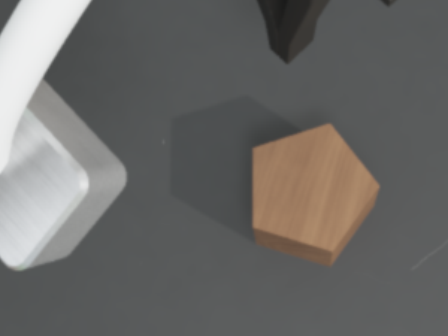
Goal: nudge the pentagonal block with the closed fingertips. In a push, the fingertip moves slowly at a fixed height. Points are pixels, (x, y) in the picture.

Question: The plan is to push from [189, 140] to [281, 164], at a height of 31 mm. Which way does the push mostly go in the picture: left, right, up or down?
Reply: right

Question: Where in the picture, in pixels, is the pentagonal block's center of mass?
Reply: [309, 196]

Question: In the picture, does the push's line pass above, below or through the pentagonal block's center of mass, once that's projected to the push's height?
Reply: Above it

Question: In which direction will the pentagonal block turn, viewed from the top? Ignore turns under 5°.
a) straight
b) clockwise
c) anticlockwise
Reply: b
